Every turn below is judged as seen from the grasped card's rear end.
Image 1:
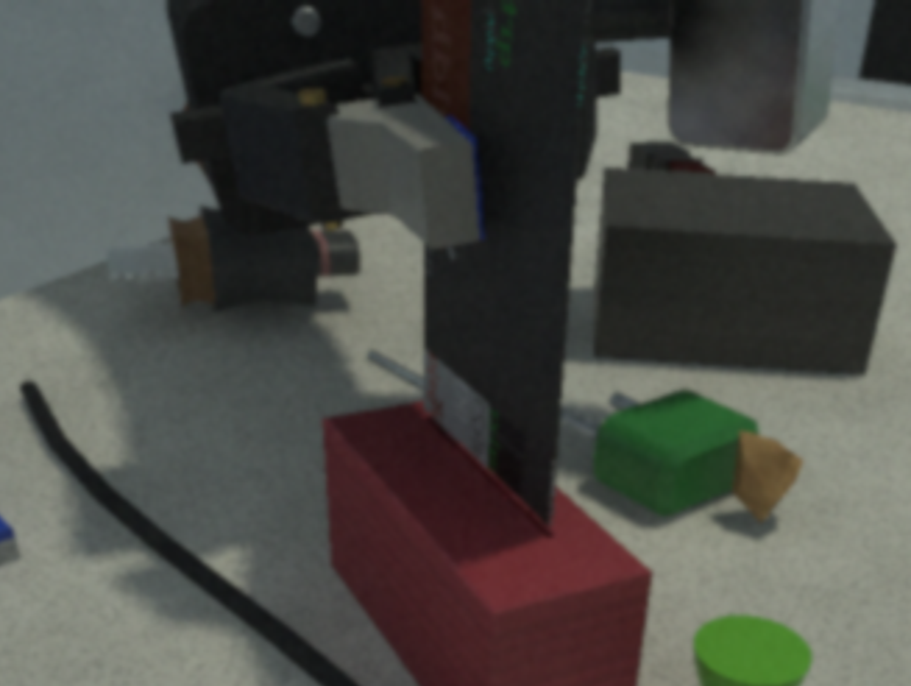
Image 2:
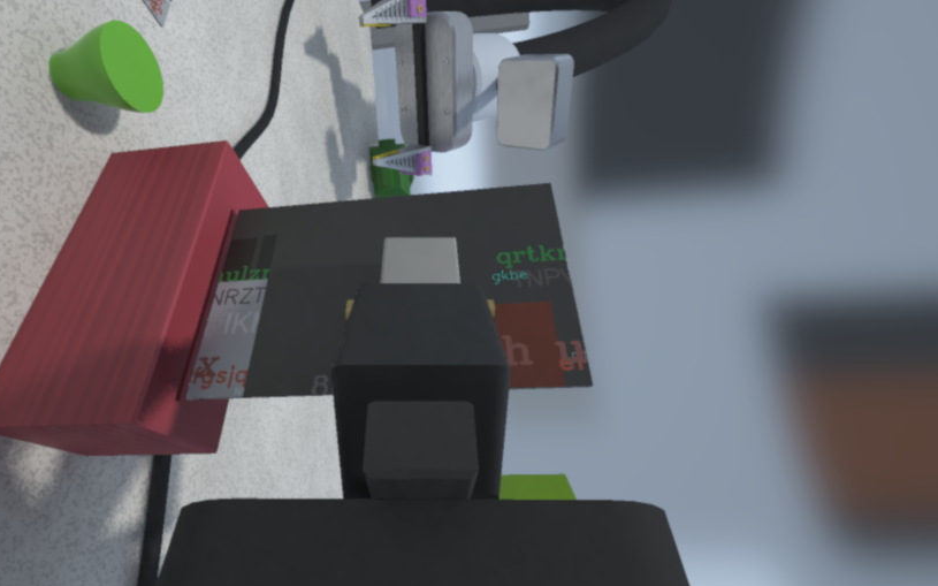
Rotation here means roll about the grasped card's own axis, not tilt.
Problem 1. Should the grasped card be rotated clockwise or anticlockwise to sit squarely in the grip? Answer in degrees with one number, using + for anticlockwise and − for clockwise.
-9.6
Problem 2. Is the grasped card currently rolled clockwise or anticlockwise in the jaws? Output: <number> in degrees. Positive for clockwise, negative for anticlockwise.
-9.6
